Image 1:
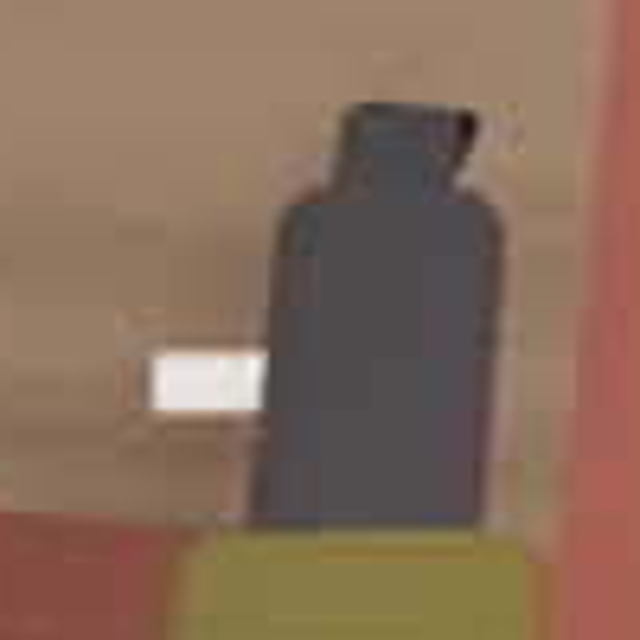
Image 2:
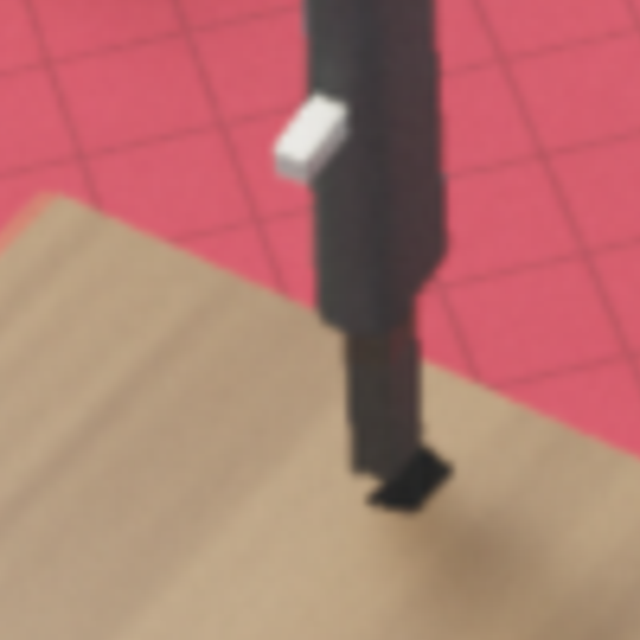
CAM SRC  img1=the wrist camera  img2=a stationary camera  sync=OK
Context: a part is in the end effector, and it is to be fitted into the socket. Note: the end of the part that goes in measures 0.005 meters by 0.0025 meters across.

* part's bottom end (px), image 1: (400, 134)
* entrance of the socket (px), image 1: (414, 140)
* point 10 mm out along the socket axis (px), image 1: (415, 208)
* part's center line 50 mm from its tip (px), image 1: (357, 608)
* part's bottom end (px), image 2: (390, 452)
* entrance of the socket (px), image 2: (413, 482)
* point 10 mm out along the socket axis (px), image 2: (406, 352)
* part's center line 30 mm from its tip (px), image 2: (371, 50)
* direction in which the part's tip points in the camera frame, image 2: [0.09, 0.58, 0.81]
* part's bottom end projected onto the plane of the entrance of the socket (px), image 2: (392, 483)
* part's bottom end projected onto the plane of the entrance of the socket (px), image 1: (399, 118)
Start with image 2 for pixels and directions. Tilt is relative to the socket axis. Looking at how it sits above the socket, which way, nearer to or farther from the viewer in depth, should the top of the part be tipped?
Away from the viewer
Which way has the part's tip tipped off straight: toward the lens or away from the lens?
Away from the lens, by 2°.
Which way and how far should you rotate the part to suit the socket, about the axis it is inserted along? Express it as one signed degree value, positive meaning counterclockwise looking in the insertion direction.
-6°
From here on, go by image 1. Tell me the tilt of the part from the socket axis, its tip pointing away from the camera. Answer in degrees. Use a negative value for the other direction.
-2
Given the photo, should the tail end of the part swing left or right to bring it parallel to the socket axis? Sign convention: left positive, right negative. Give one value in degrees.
-2
